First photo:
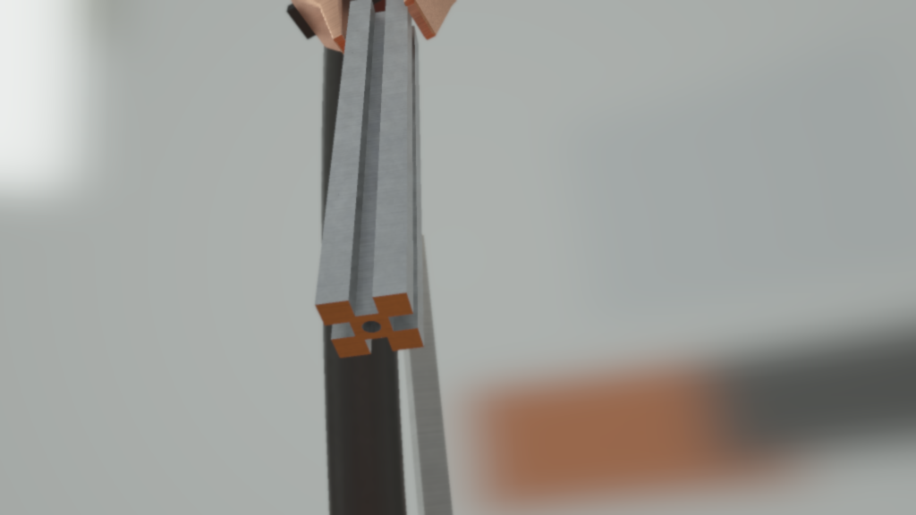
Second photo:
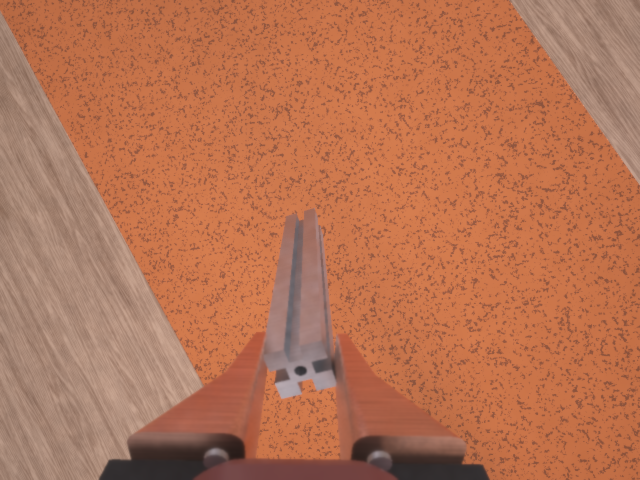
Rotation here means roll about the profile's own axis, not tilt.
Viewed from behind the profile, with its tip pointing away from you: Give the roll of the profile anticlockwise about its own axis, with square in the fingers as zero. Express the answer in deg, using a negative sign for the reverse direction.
18.6
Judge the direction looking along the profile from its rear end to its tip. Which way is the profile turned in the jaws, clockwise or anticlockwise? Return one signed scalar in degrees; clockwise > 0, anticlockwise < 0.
-18.6
